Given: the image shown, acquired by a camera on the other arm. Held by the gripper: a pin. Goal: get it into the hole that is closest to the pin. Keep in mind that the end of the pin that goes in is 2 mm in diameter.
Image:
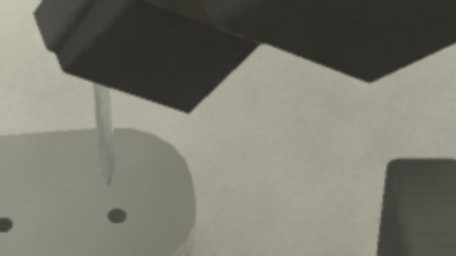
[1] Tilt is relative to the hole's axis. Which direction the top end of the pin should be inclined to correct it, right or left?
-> It should be inclined to the right.
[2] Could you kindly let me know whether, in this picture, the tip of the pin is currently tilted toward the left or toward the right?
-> The tip is tilted toward the right.
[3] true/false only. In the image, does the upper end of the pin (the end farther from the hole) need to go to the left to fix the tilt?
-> false
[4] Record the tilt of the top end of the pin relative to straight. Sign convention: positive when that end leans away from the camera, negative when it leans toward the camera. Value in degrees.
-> 5.6°
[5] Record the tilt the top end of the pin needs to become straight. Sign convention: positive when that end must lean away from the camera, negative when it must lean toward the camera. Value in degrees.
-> -5.6°
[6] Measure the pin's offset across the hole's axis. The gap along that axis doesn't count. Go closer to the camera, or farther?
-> Closer.
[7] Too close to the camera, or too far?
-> Too far.
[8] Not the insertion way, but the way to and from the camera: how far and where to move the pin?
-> 3 mm closer to the camera
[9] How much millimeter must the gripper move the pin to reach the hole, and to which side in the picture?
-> 1 mm to the right
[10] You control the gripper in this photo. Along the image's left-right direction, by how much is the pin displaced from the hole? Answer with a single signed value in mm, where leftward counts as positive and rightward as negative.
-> +1 mm
